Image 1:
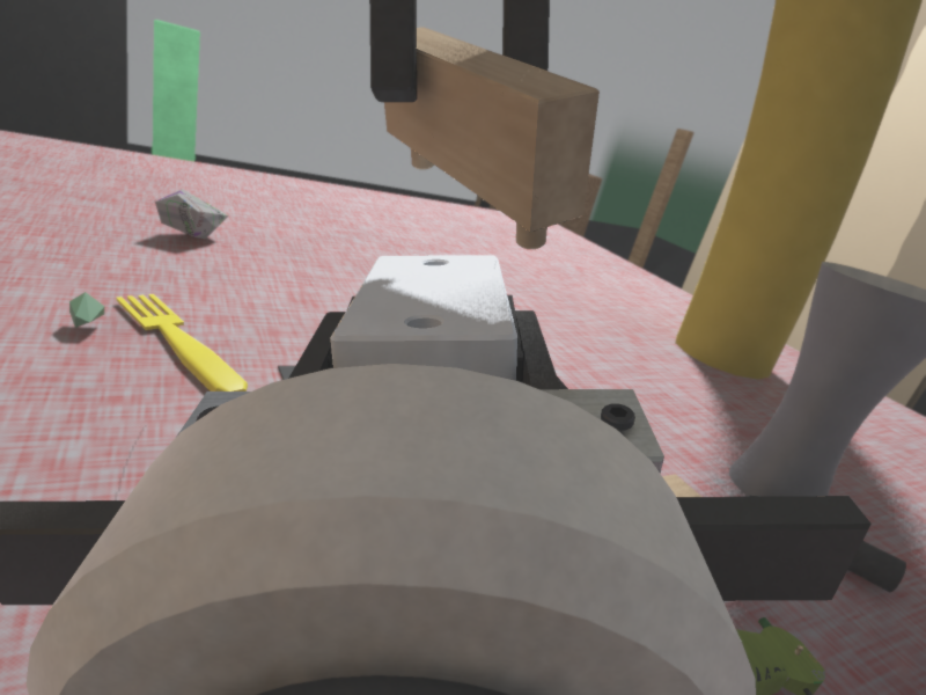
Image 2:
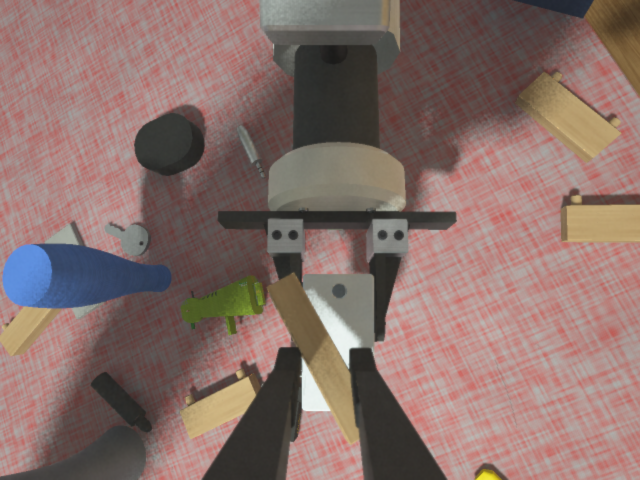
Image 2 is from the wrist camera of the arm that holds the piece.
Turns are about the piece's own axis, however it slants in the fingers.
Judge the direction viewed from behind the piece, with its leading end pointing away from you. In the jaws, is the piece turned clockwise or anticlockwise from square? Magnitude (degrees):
30° anticlockwise

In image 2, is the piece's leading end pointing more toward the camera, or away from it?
Away

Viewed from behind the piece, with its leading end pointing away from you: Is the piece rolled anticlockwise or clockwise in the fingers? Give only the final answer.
Anticlockwise

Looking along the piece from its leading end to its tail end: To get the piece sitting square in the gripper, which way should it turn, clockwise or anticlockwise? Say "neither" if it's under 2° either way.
Anticlockwise
